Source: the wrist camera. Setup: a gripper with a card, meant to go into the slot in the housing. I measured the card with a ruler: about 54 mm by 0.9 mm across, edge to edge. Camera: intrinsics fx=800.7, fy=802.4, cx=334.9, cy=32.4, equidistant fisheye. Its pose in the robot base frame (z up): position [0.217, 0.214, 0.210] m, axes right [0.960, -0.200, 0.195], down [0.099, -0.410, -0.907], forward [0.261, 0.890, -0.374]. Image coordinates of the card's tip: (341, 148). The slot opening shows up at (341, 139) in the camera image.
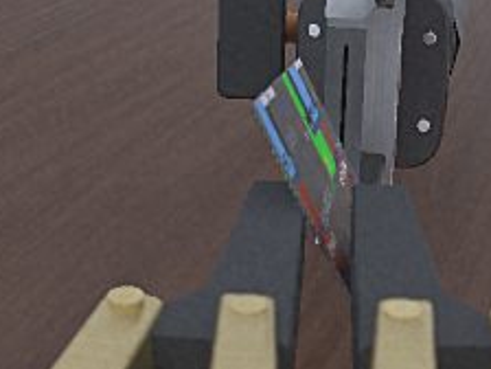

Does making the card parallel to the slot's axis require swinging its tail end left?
no

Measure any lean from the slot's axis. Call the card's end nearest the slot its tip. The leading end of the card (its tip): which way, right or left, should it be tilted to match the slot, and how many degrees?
Left, 2°

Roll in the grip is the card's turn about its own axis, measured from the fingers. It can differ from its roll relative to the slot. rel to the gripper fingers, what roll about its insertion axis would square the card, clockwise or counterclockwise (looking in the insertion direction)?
clockwise

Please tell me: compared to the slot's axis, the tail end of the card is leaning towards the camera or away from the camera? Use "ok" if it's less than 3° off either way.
towards

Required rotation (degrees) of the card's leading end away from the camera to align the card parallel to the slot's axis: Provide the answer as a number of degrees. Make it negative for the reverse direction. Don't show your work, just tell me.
-6

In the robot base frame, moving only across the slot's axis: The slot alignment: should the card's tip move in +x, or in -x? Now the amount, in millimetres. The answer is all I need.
+x, 0.2 mm

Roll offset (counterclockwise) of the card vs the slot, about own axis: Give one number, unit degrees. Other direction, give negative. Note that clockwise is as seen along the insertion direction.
28

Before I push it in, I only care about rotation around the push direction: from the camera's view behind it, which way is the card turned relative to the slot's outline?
Counterclockwise

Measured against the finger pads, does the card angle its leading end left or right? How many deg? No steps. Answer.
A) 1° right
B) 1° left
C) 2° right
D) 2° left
C

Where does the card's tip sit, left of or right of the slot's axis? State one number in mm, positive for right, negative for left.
-0.2

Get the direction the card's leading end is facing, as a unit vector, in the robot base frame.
[0.30, 0.90, -0.32]

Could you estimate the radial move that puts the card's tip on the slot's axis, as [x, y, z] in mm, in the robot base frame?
[0.2, -0.1, 0.0]

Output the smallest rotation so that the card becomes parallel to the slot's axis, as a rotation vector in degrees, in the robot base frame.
[6, -1, 3]
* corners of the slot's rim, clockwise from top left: (343, 48), (348, 48), (339, 224), (335, 224)
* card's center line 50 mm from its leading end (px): (333, 194)
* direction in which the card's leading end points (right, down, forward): [0.04, -0.05, 1.00]
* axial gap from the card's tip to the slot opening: 8.6 mm
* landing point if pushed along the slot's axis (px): (341, 139)
